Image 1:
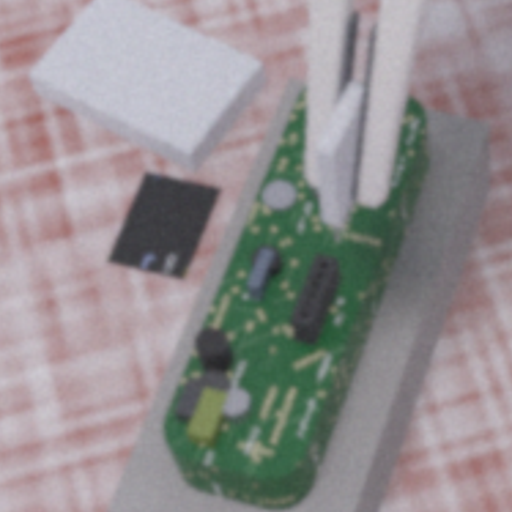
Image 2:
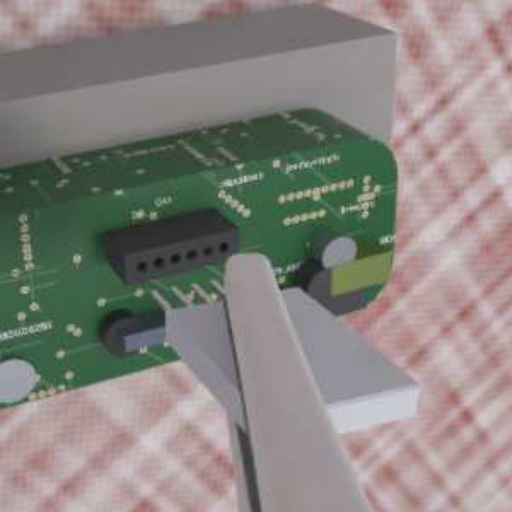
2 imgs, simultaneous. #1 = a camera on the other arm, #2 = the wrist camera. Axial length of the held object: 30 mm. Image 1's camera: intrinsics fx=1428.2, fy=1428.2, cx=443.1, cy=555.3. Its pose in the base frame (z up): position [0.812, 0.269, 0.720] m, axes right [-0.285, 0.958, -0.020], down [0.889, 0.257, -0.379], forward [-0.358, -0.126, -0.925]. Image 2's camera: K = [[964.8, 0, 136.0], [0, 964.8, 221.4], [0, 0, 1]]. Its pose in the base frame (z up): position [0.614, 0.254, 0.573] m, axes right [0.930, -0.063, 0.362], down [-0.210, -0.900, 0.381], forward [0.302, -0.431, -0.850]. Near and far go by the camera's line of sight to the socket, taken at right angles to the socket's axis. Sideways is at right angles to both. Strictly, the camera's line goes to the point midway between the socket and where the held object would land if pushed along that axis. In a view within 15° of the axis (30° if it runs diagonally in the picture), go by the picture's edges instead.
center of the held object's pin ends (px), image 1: (348, 214)
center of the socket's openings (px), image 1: (313, 289)
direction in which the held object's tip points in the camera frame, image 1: [-0.02, 0.37, 0.93]
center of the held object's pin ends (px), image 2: (203, 285)
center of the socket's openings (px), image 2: (183, 257)
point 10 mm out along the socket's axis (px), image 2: (214, 288)
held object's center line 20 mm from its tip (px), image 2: (288, 365)
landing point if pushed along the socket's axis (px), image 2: (139, 218)
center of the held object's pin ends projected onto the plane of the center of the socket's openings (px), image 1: (356, 273)

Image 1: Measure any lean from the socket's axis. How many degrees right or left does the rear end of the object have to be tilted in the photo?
2° left.

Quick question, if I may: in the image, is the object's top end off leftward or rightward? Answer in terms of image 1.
It is off 2° rightward.

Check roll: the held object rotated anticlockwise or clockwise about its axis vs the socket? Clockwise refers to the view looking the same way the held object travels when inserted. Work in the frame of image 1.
clockwise

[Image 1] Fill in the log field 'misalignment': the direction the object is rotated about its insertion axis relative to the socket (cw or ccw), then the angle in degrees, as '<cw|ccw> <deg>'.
cw 5

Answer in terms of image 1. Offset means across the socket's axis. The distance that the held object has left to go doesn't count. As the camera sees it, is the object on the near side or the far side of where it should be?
the far side
